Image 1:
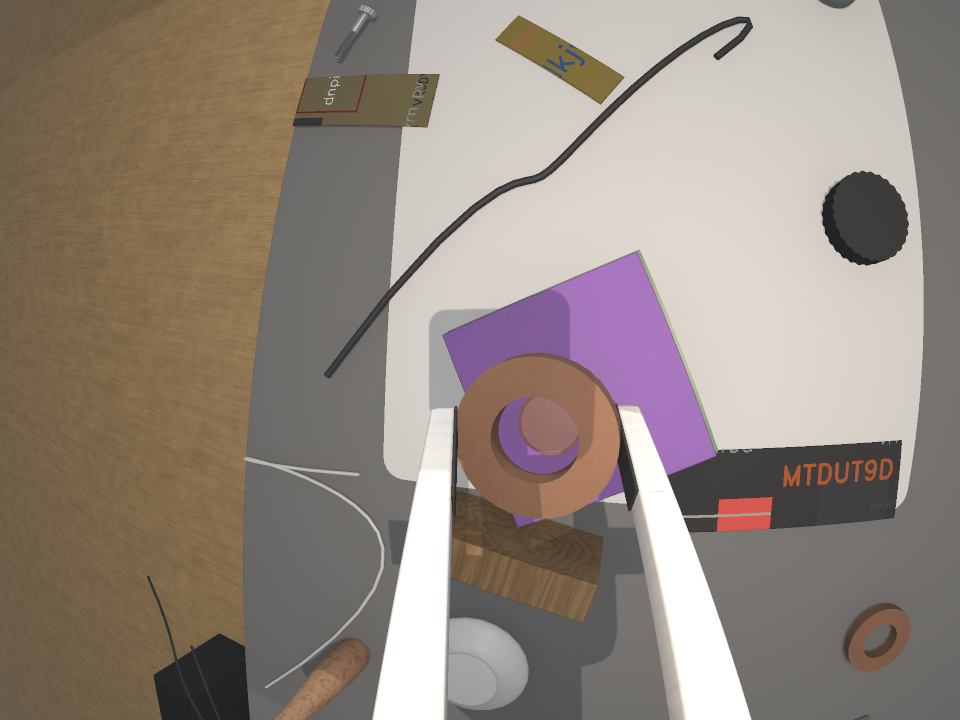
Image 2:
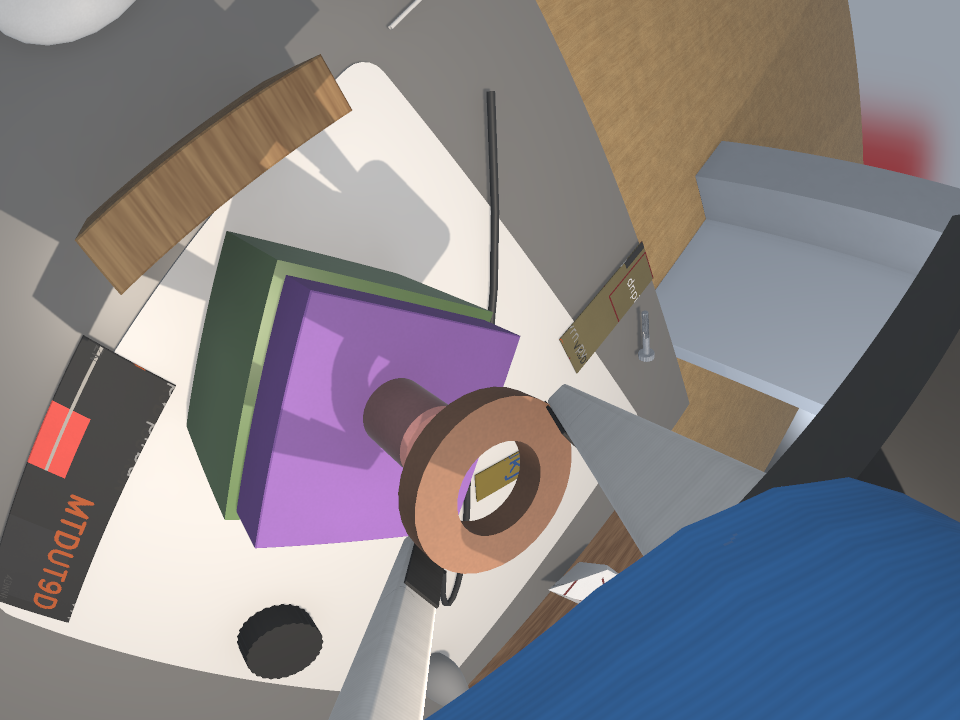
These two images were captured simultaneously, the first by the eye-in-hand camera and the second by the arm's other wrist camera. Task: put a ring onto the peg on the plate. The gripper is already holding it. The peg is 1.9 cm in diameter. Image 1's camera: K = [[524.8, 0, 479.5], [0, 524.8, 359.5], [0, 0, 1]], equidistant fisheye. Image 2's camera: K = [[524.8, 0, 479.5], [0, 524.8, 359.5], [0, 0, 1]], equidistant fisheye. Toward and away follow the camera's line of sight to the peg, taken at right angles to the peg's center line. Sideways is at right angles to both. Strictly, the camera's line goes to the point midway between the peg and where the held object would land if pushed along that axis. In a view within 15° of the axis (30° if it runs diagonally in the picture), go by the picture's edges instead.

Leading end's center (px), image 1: (540, 433)
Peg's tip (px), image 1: (550, 423)
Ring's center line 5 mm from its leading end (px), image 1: (535, 438)
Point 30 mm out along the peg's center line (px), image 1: (533, 441)
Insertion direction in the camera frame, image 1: [0.26, -0.02, 0.97]
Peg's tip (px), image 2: (436, 444)
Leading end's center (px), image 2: (481, 476)
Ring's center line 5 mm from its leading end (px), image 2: (495, 485)
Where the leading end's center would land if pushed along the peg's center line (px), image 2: (436, 442)
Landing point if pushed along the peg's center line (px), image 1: (548, 423)
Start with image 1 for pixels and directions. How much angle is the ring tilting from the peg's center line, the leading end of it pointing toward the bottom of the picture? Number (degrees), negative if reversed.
-7
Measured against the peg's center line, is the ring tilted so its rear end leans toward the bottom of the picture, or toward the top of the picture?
Down
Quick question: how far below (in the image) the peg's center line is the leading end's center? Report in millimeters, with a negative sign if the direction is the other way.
0
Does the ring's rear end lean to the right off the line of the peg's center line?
No
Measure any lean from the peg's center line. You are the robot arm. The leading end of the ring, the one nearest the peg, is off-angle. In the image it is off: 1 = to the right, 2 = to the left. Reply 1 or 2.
1
